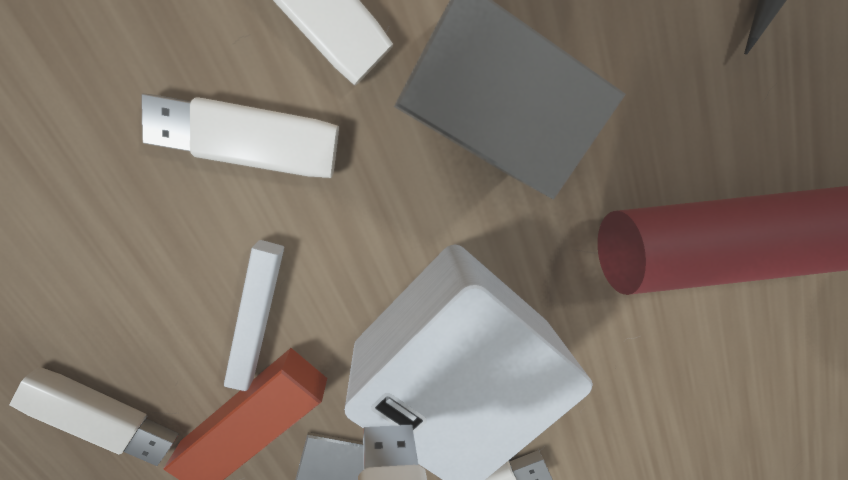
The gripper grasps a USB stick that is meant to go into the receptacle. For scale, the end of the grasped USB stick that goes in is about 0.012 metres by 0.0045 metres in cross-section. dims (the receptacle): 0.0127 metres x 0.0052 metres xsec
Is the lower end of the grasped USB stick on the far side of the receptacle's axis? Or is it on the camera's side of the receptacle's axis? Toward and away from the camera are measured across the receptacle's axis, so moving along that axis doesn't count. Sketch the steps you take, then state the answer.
Tip at [387, 431], receptacle at [399, 414]
Gap along the axis ≈ 4.8 mm
Pushed straight in, it lands at [387, 417]
Its miss has a component of 2.6 px away from the camera
Scale that way ≈ 3.09 px/mm
Offset = 2.6 / 3.09 = 0.8 mm
Answer: far side
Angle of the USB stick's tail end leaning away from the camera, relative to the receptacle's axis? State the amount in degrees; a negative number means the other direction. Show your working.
Tip at [387, 431]
10 mm back along its center line: [390, 468]
If it were straight, that would be at [387, 467]
The difference has a component of 1.8 px away from the camera
At about 3.39 px/mm, that's 1.8 / 3.39 = 0.5 mm
Its tail end leans asin(0.5 / 10) = 3° that way, so its tip points towards the camera
Answer: 3
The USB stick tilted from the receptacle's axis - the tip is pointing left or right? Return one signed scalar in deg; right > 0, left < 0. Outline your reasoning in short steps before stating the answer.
Tip at [387, 431]
10 mm back along its center line: [390, 468]
If it were straight, that would be at [387, 467]
The difference has a component of 3.3 px right
At about 4.48 px/mm, that's 3.3 / 4.48 = 0.7 mm
Its tail end leans asin(0.7 / 10) = 4° that way, so its tip points left
Answer: -4
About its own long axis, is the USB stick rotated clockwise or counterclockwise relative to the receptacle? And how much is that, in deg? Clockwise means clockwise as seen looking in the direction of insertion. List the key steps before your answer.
Across its tip, its midline runs from [363, 433] to [411, 430]
Matched to the receptacle, that would run from [369, 421] to [405, 441]
So it's rolled about 38° counterclockwise
Answer: counterclockwise, 38°
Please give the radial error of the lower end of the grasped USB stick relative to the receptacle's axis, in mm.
3.1 mm
